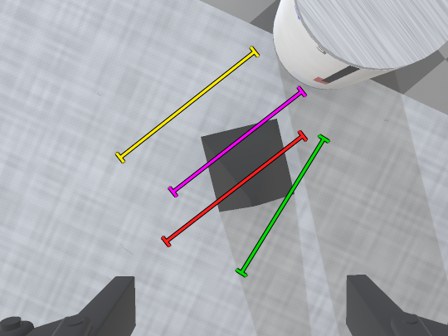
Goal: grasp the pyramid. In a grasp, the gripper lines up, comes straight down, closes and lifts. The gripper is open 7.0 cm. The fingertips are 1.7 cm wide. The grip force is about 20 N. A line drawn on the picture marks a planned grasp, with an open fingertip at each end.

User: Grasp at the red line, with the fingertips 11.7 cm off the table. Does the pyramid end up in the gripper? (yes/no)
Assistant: yes
